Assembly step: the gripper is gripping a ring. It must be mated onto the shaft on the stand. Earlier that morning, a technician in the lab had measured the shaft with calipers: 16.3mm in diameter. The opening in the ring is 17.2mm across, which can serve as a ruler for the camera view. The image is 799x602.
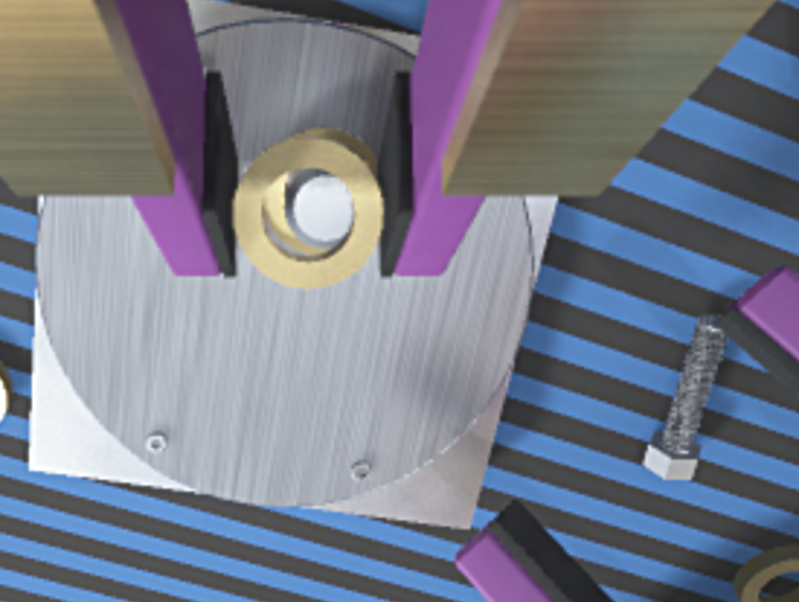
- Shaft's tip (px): [326, 208]
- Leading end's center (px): [308, 210]
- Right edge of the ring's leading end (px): [380, 210]
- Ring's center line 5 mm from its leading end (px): [308, 215]
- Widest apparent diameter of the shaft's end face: 65 px
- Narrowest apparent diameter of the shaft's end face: 64 px
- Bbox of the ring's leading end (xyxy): [236, 135, 380, 280]
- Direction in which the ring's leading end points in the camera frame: [0.00, -0.35, 0.94]
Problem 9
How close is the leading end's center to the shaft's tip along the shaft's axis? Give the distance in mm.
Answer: Unclear when looking along the axis: about 0 to 15 mm. A side view would help.
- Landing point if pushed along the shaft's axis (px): [308, 209]
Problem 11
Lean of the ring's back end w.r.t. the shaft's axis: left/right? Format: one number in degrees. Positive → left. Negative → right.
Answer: +0.3
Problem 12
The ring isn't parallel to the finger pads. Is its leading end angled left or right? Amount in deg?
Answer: 0.0°
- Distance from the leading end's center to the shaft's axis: 3.4 mm
